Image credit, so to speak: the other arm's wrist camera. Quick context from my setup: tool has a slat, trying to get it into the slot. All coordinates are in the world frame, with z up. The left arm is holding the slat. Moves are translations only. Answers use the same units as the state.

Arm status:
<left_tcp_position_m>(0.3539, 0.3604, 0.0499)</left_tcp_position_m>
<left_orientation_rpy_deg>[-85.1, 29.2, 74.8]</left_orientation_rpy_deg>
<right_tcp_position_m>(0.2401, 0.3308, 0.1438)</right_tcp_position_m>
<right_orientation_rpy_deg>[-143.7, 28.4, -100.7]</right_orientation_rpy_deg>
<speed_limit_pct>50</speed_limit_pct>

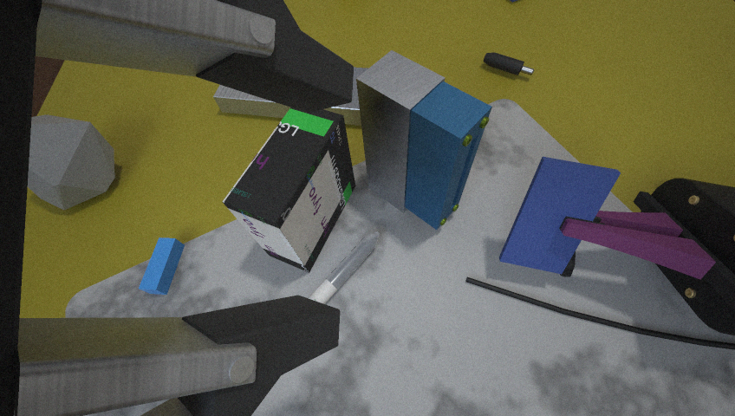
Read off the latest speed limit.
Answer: 50%

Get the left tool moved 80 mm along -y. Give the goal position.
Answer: (0.3539, 0.2804, 0.0499)
